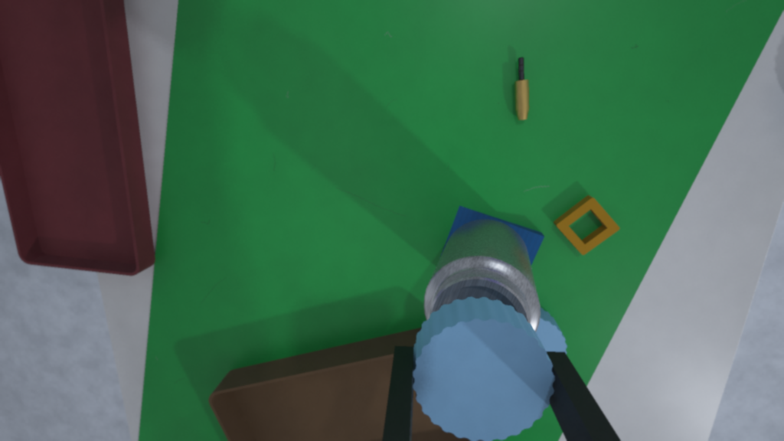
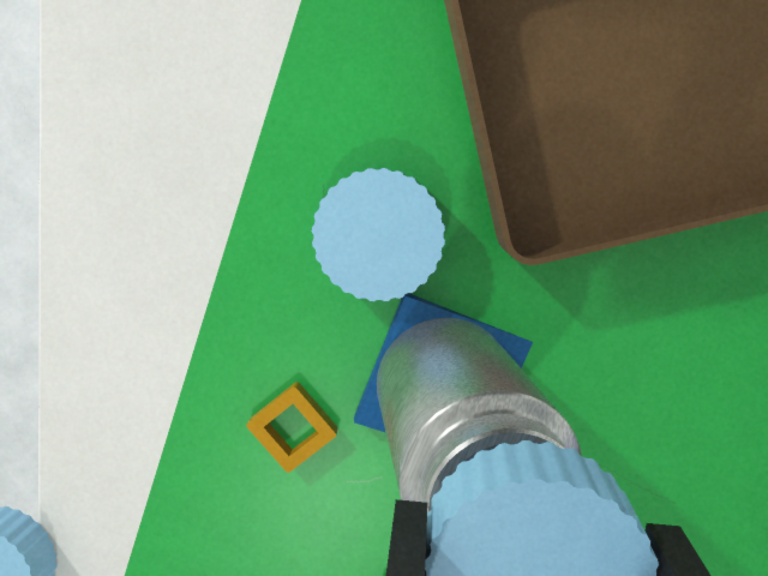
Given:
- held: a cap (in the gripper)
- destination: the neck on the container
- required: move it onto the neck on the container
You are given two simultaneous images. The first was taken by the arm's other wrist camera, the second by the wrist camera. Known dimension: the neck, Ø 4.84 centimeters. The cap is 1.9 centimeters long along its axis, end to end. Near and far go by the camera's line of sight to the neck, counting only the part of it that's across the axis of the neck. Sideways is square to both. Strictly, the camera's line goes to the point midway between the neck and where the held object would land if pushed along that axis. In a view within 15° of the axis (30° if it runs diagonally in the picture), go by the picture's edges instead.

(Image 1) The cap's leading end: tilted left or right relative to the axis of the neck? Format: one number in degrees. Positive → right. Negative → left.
-10.7
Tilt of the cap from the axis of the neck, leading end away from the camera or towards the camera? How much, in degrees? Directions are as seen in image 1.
0.7 deg away
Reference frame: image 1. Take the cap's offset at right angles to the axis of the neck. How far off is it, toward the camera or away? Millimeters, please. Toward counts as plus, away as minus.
-3.7 mm
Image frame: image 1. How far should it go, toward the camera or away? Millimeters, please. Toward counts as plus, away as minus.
+3.7 mm
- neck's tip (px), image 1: (478,323)
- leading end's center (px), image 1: (475,354)
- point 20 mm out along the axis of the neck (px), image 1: (475,345)
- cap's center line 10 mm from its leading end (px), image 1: (479,368)
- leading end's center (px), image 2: (528,536)
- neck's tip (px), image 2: (505,504)
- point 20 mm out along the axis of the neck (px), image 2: (526,546)
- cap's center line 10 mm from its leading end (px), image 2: (533,560)
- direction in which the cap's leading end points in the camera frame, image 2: [0.09, -0.22, 0.97]
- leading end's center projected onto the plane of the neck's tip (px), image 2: (506,493)
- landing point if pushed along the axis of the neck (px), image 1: (478,330)
